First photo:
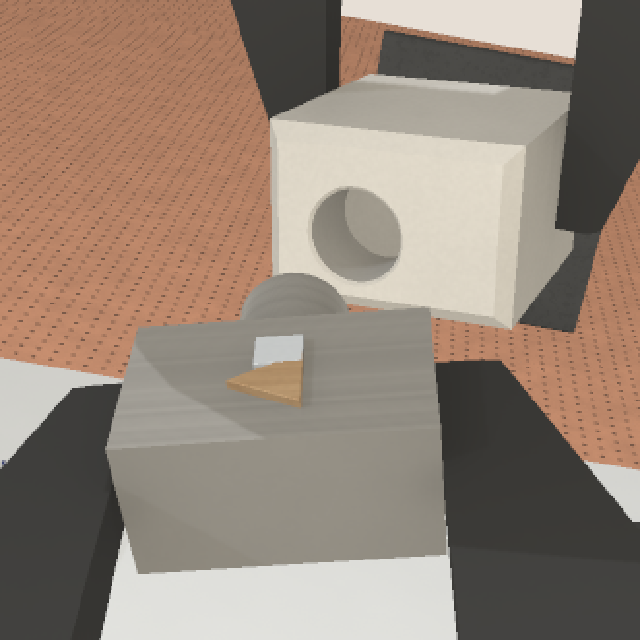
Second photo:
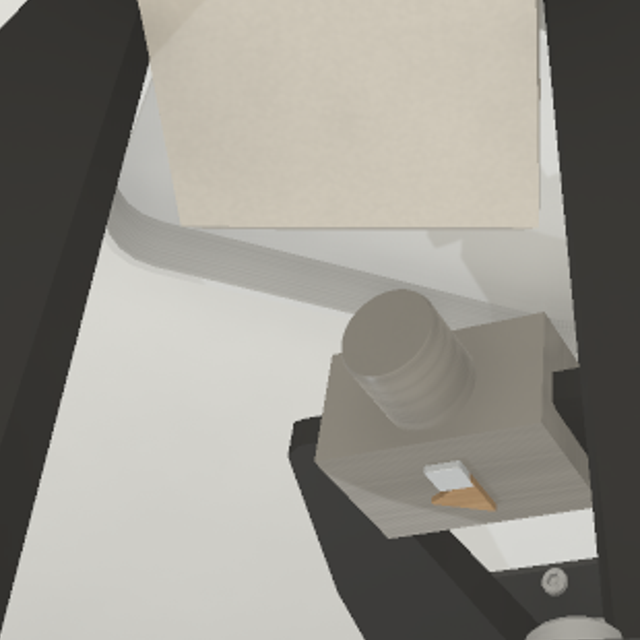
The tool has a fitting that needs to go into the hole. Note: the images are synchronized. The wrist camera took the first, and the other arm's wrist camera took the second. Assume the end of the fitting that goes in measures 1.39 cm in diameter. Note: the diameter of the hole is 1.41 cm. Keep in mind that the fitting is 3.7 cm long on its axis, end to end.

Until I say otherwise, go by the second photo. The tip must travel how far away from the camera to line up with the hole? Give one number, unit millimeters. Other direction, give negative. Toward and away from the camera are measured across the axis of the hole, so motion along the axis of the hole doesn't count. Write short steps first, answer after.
The second photo: tip at [386, 331], hole at [336, 158]
The first photo: tip at [296, 318], hole at [354, 237]
Let g be the gap along the axis, d the offset away from the second photo's camera, and s the offset to the right in the second photo
s ≈ 4.0 mm
In the second photo it looks 23.3 mm out along the axis: 0.81 g - 0.59 d + 0.01 s = 23.3
In the first photo it looks 12.1 mm out along the axis: 0.45 g + 0.7 d - 0.56 s = 12.1
Solving: g = 29.7 mm, d = 1.4 mm
Answer: -1.4
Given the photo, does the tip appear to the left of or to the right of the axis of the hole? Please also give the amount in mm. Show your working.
Tip at [386, 331], hole at [336, 158]
Gap along the axis ≈ 29.6 mm
Pushed straight in, it lands at [368, 149]
Its miss has a component of 33.2 px to the right
Scale that way ≈ 8.39 px/mm
Offset = 33.2 / 8.39 = 4.0 mm
Answer: 4.0 mm right
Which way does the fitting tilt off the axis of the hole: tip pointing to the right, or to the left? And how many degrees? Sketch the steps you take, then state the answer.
Tip at [386, 331]
30 mm back along its center line: [477, 445]
If it were straight, that would be at [400, 486]
The difference has a component of 81.0 px to the right
At about 6.93 px/mm, that's 81.0 / 6.93 = 11.7 mm
Its rear end leans asin(11.7 / 30) = 23° that way, so its tip points to the left
Answer: 23° left
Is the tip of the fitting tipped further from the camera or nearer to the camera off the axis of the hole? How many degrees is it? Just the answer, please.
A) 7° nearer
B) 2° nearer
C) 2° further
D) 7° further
A
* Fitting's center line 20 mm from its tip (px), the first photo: [289, 409]
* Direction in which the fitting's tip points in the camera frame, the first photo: [-0.02, -0.61, 0.80]
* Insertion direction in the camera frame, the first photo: [0.34, -0.42, 0.84]
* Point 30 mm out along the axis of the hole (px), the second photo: [356, 344]
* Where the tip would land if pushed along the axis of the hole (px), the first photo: [377, 253]
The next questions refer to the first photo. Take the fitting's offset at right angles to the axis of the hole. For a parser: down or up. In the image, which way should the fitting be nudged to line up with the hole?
up
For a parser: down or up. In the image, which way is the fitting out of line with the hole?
down
